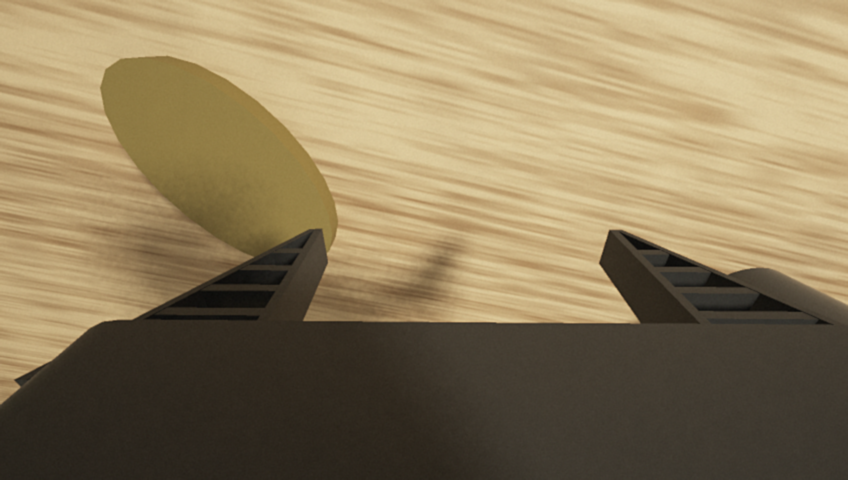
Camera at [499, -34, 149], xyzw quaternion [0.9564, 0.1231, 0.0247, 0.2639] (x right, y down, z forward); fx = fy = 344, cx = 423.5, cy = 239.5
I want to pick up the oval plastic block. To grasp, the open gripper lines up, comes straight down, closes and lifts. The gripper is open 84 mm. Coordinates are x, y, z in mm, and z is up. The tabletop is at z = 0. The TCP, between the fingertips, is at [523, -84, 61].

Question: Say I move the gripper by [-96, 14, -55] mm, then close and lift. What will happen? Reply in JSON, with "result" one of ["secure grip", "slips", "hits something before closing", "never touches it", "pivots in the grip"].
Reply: {"result": "hits something before closing"}

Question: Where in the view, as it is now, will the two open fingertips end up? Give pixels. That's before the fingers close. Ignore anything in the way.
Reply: [121, 89] and [335, 87]

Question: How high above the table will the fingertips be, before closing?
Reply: 5 mm
